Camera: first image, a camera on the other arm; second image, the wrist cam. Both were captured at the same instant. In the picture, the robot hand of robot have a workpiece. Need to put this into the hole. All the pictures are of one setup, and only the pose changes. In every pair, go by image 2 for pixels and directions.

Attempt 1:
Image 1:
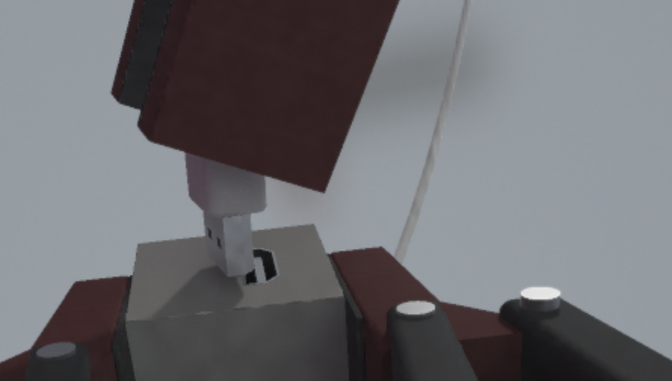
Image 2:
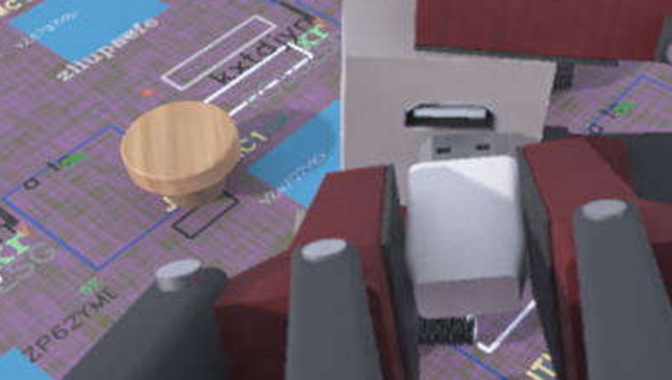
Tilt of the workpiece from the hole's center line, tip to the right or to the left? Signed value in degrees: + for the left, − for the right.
-5

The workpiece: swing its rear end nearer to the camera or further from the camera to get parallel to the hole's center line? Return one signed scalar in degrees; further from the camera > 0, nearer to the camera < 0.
3
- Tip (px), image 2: (464, 143)
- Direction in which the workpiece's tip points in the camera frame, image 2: [-0.04, -0.69, 0.72]
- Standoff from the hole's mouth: 1.6 mm

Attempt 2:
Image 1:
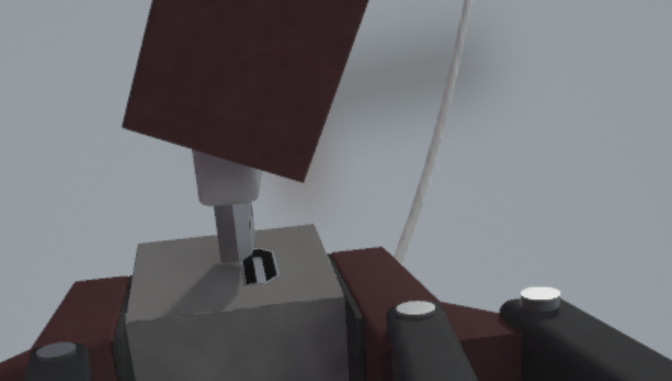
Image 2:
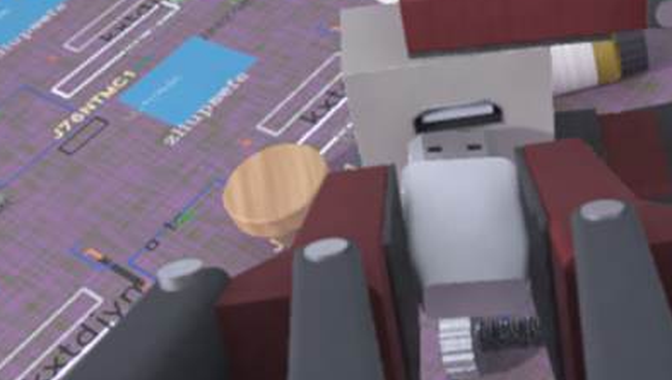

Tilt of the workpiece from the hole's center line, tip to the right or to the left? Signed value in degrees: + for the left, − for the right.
0

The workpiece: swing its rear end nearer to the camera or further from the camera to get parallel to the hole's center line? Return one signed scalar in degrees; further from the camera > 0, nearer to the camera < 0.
0
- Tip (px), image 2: (452, 142)
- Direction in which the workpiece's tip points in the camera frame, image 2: [-0.13, -0.70, 0.70]
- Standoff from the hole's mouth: 2.9 mm

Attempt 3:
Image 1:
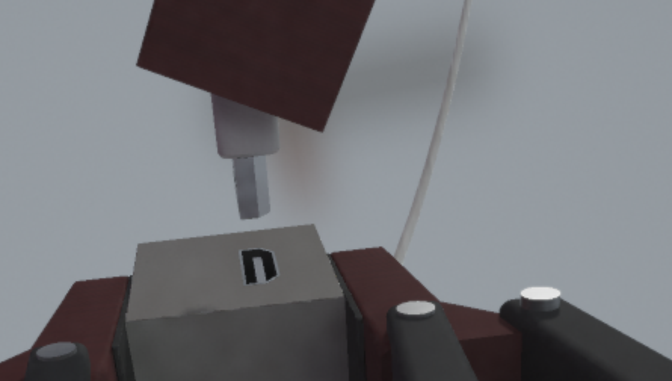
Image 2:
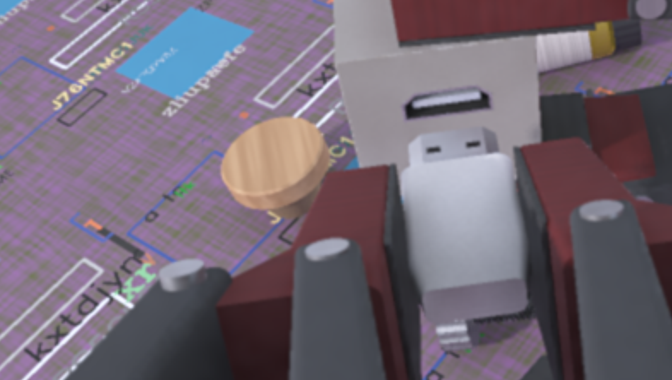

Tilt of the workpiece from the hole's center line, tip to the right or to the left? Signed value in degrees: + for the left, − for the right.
0

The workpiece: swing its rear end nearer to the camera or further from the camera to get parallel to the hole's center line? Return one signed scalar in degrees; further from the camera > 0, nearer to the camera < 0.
0
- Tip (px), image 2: (452, 140)
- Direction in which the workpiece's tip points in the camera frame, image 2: [-0.12, -0.72, 0.68]
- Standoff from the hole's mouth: 9.7 mm
